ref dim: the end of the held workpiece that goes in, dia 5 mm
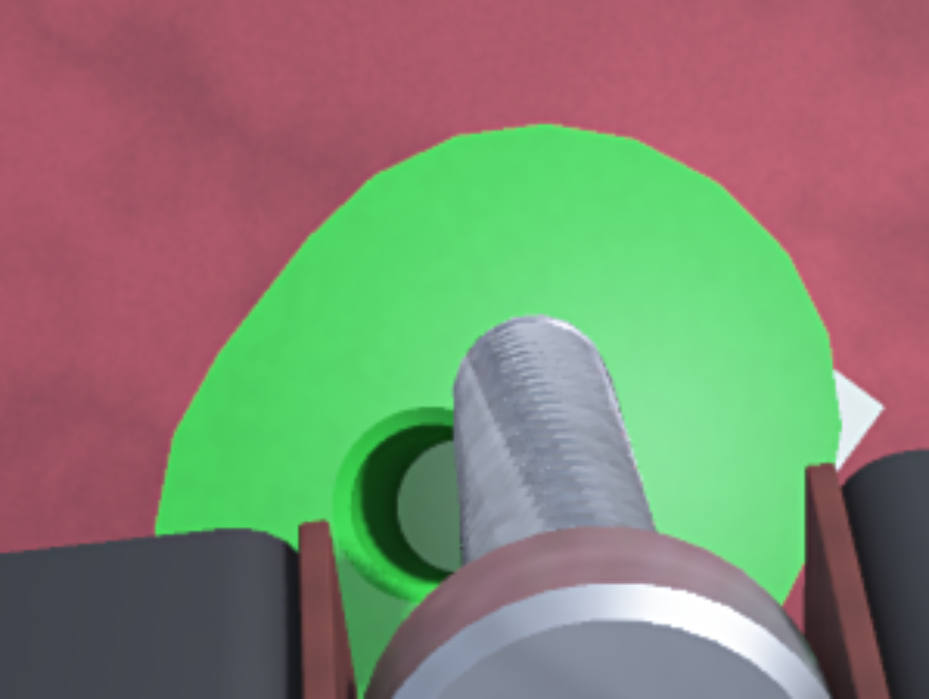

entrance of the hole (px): (429, 504)
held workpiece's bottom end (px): (532, 391)
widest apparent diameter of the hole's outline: 164 px
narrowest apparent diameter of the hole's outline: 160 px
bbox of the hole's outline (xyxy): [348, 423, 510, 586]
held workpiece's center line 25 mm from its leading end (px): (580, 668)
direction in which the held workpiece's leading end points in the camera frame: [-0.09, -0.13, 0.99]
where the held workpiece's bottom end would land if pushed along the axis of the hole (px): (539, 402)
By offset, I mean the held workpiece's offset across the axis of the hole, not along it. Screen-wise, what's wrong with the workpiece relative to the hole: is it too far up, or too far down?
It's too far up on the screen.
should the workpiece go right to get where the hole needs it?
no
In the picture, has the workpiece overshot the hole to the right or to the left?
It has overshot to the right.
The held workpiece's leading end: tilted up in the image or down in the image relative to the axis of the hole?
up
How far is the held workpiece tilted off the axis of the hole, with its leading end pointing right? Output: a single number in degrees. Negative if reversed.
-4
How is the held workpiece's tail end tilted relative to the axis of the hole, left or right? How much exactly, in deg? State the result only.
right, 4°
